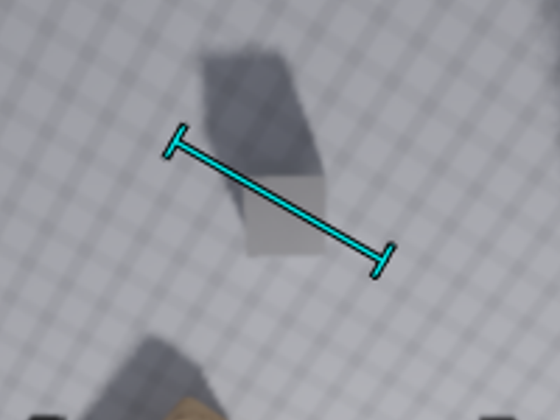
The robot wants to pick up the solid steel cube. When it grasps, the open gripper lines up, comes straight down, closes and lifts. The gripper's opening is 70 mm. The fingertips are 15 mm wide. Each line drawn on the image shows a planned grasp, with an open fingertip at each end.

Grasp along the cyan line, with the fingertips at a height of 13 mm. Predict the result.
It's held firmly, and lifts cleanly.
